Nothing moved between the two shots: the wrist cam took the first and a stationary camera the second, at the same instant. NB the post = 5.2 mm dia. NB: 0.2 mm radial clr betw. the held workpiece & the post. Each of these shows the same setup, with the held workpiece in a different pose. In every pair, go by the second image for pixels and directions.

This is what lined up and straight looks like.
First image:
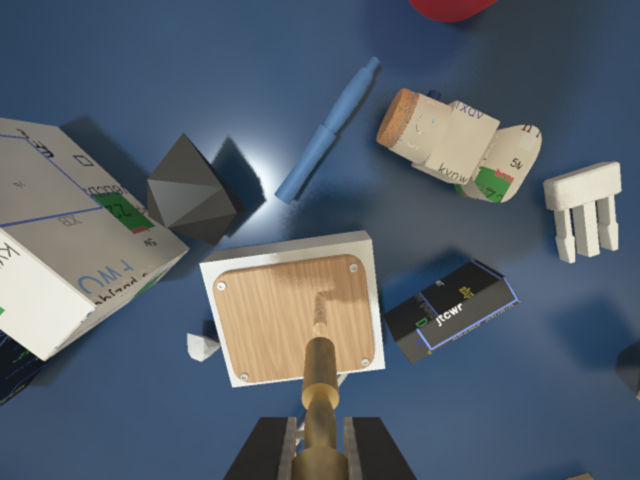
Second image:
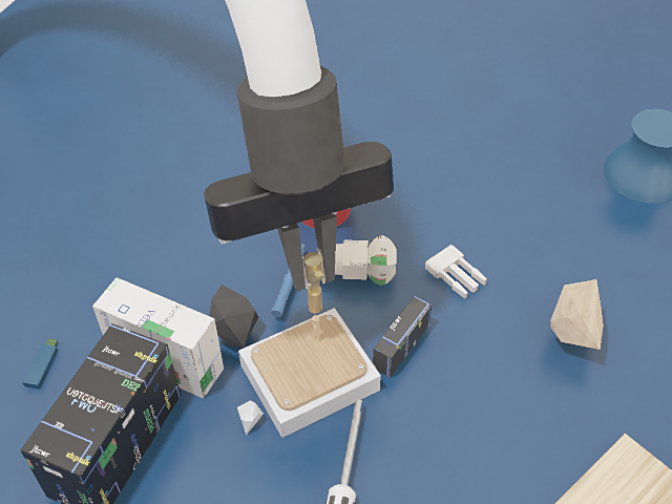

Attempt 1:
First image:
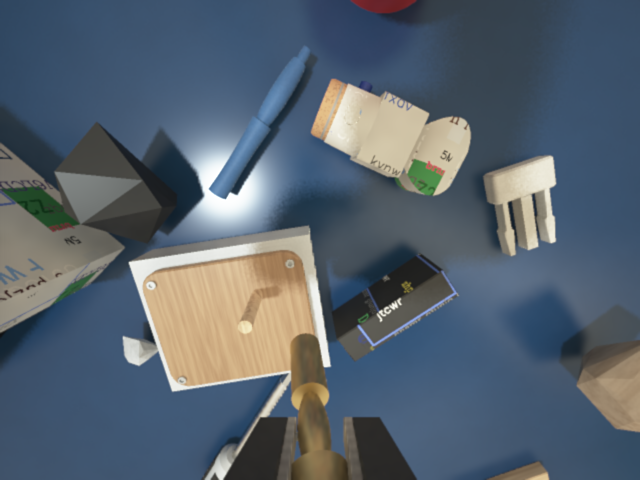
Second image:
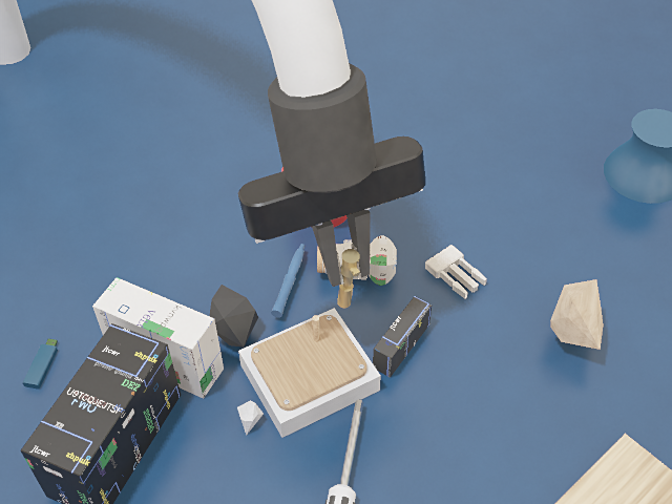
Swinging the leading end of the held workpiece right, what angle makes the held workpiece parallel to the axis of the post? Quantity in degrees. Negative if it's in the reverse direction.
5
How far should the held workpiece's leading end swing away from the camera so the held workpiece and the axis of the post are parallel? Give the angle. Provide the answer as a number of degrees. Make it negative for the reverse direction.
-2
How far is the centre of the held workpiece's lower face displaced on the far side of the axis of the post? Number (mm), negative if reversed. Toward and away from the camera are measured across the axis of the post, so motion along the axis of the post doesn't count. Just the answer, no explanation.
6
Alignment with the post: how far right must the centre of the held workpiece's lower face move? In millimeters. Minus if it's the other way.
-21
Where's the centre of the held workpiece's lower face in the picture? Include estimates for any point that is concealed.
(344, 302)
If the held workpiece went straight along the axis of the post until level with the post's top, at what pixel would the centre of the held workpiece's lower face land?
(344, 310)

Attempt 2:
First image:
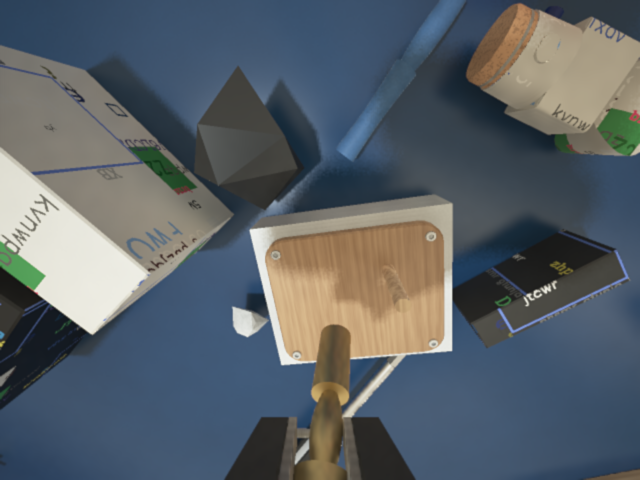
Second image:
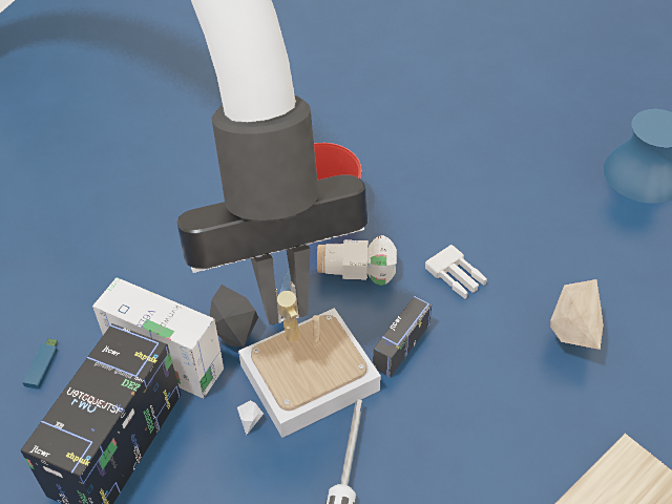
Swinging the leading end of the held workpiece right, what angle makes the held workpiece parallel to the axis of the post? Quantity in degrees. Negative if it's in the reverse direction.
-2
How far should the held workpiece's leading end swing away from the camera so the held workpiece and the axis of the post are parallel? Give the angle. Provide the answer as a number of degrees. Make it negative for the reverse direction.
-8
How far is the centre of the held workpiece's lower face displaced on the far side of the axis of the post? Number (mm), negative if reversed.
-16
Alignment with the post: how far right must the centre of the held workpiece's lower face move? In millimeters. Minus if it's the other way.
18
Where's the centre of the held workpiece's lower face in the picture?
(292, 336)
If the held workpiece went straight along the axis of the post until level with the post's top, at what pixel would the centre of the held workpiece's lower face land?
(292, 337)

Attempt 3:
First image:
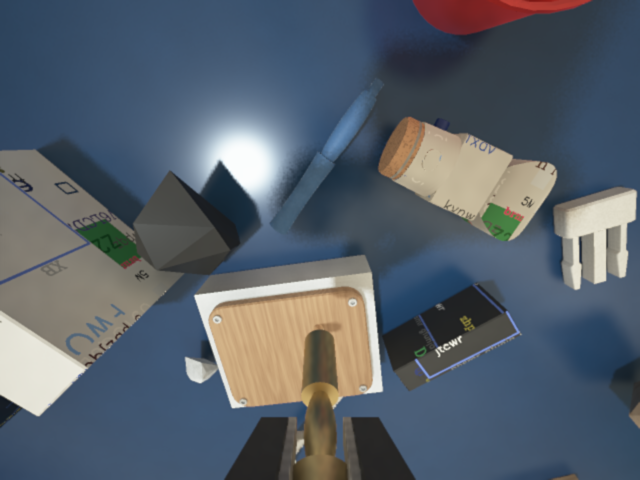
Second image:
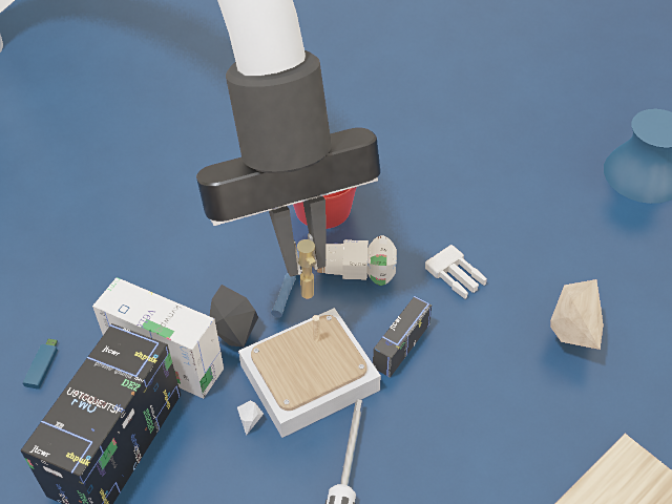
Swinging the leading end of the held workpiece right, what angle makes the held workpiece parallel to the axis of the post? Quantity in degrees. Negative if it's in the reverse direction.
1
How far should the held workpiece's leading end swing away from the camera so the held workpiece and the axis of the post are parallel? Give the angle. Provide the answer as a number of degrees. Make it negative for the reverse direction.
-1
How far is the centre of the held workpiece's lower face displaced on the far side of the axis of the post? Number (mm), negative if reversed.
19
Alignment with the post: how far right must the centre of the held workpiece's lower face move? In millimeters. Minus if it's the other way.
5
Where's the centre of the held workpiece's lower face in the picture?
(307, 293)
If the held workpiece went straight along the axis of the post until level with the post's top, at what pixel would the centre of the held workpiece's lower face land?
(307, 297)
